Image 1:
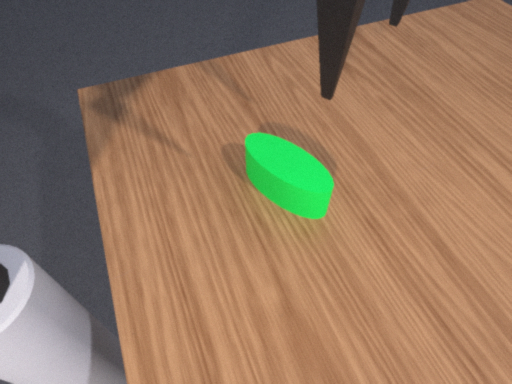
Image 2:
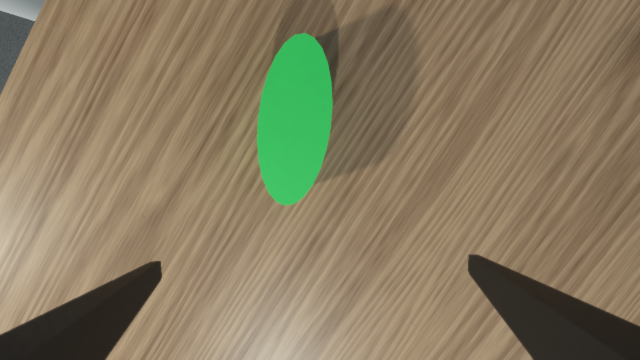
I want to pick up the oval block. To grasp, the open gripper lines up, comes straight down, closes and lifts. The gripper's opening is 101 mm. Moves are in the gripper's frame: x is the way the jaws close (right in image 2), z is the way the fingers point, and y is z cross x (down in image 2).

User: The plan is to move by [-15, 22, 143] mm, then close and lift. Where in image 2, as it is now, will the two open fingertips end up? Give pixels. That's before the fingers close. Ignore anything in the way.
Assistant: [220, 217] and [366, 214]

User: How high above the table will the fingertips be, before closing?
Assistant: 13 mm

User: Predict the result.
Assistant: The fingers miss it, and close on air.

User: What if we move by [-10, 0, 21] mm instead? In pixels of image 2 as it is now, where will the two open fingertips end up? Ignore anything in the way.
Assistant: [153, 246] and [420, 241]
